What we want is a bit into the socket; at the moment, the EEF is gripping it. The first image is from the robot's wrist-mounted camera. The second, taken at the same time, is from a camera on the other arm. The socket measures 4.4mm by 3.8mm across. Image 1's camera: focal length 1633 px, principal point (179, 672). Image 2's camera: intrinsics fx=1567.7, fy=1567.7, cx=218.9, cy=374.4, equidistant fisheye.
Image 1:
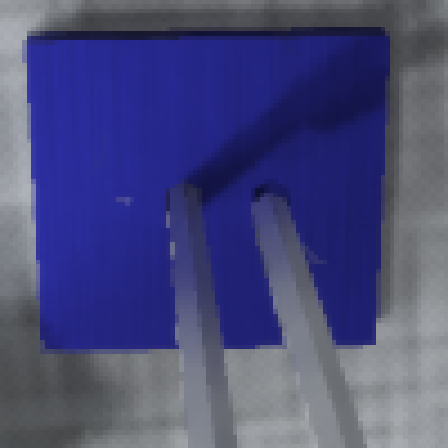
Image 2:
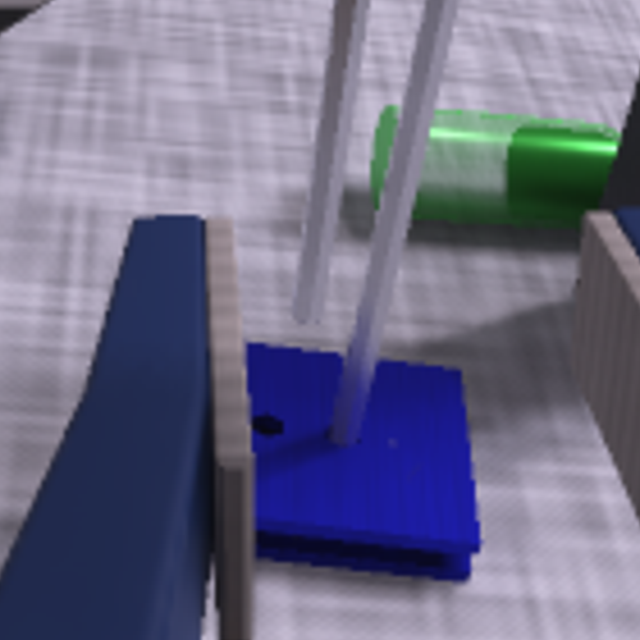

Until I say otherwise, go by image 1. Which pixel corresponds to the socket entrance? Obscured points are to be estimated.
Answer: (271, 199)
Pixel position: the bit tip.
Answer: (268, 211)
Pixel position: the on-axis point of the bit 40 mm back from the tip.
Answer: (324, 394)
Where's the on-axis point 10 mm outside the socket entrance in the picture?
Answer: (278, 223)
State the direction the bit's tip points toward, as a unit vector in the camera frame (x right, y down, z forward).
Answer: [-0.06, -0.57, 0.82]
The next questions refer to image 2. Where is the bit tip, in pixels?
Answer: (306, 316)
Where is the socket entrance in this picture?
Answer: (266, 425)
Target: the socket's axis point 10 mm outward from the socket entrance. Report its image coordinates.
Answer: (279, 359)
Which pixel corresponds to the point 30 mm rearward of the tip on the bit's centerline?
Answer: (343, 63)
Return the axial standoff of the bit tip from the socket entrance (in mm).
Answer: 19 mm
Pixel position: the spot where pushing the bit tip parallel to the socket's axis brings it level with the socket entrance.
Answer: (280, 445)
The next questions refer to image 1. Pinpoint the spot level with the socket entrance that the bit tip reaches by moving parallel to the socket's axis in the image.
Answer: (255, 168)
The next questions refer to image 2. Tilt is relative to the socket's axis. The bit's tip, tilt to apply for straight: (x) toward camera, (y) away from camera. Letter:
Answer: y
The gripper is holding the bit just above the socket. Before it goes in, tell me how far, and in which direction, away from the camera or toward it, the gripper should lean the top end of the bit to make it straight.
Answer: 6 degrees, toward the camera
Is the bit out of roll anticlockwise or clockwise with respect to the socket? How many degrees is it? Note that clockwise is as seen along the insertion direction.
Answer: Hard to tell from this view: somewhere between 4 degrees clockwise and 25 degrees anticlockwise. A closer look or another angle would help.
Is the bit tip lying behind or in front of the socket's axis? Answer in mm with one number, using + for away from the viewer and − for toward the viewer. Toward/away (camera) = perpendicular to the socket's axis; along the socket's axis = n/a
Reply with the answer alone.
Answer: -3
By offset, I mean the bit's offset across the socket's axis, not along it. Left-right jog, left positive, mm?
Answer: 2 mm
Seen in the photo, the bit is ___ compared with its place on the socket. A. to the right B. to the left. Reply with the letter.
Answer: A
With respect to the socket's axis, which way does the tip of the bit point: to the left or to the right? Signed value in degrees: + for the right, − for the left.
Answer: +2
